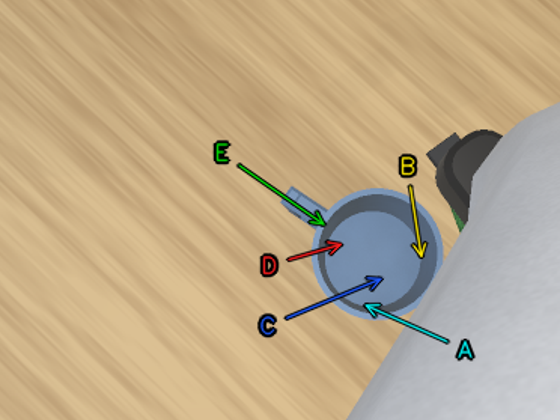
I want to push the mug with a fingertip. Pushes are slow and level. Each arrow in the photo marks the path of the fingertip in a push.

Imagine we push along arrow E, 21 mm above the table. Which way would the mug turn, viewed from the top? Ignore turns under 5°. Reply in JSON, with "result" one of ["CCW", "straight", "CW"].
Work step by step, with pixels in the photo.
The push goes from (239, 165) to (323, 224).
In the photo, it goes mostly right.
The center of mass is at (366, 251).
The push's line passes through the center of mass.
Pushing right, through the center of mass, slides it with almost no turn.
Answer: {"result": "straight"}
